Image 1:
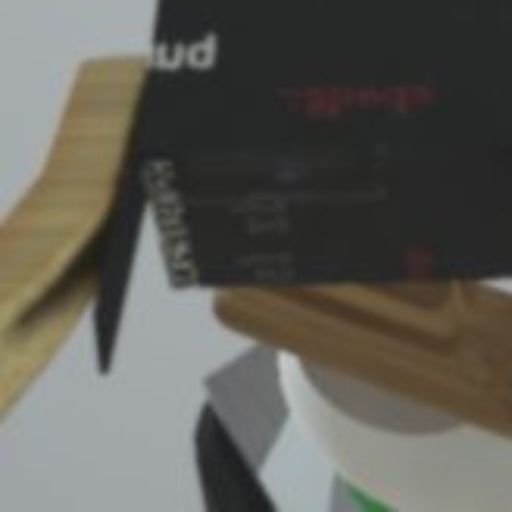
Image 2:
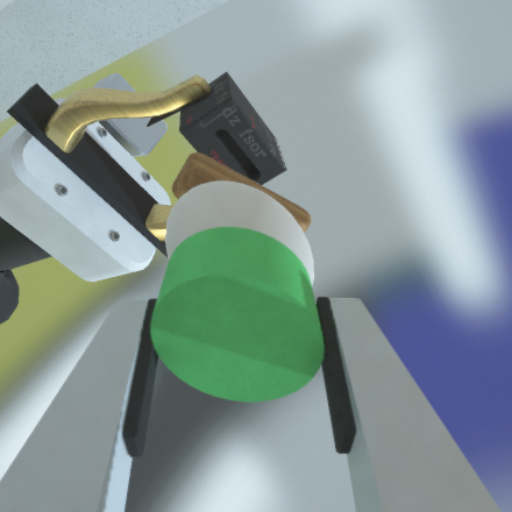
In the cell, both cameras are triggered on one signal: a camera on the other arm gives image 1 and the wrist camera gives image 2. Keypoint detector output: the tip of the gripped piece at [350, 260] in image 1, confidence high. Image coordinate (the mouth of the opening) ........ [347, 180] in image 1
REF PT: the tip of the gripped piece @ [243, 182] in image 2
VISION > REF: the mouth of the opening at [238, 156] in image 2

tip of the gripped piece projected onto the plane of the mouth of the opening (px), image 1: [347, 180]

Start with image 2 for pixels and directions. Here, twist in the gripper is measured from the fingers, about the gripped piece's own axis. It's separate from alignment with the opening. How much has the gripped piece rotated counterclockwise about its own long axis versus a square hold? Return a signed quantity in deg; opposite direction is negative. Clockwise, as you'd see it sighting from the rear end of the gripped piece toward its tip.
-30
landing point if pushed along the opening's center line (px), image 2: [238, 156]
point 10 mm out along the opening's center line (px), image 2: [241, 170]
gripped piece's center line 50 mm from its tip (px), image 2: [240, 266]

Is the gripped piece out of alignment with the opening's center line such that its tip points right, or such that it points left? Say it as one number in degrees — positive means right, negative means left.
5

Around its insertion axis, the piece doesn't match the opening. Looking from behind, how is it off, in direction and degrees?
Counter-clockwise by 25°
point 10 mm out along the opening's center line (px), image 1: [349, 226]

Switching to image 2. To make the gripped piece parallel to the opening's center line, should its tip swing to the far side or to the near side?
near side

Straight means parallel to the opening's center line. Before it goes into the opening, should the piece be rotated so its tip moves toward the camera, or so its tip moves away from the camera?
It should be rotated so its tip moves toward the camera.
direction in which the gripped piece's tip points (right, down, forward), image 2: [0.01, -0.36, 0.93]
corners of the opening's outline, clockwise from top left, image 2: [212, 135], [224, 127], [263, 175], [251, 182]
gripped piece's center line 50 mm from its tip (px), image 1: [430, 415]

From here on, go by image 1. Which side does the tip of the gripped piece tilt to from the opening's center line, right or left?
left

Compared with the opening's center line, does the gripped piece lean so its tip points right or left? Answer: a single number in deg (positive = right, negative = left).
-12
